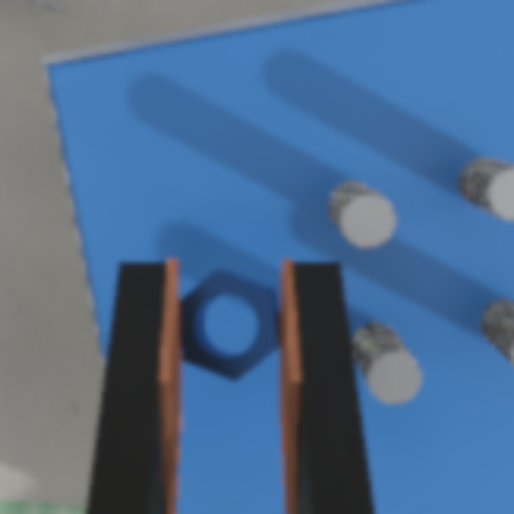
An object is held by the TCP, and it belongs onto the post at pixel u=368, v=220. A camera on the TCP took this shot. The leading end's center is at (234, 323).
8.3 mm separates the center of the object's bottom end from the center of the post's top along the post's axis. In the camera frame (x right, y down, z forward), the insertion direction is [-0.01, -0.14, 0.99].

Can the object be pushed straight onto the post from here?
Not yet. Tilt the object's rear end 10° right and 7° toward the bottom of the picture, pivoting on its leading end. Move the object 18.8 mm right and 13.0 mm toward the top of the picture. Then guide it straight on.
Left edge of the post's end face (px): (340, 220)
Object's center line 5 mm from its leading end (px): (227, 324)
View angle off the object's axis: 10°
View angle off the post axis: 8°
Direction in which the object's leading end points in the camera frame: [0.16, -0.02, 0.99]
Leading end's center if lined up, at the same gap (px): (374, 226)
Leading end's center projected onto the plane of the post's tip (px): (233, 312)
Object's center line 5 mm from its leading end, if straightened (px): (234, 329)
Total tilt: 12°
